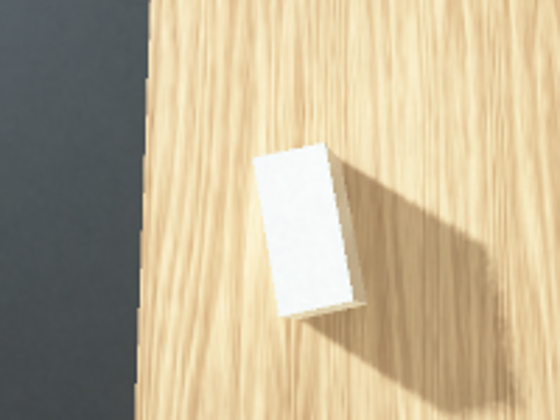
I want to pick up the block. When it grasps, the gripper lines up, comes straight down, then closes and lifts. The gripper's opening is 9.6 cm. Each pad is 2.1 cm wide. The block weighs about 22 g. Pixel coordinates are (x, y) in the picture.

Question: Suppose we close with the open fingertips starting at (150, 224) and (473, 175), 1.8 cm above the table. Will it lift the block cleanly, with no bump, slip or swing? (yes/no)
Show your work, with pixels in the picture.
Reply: Way in: clear.
The fingers overlap it by 0.6 cm from their tips.
Width at the pads: 2.0 cm
Once gripped, the pads press on it head-on.
Weight: about 22 g
Center of mass: (311, 233), 0.9 cm horizontally from the middle of where it's gripped
The pads can hold that.
Answer: yes
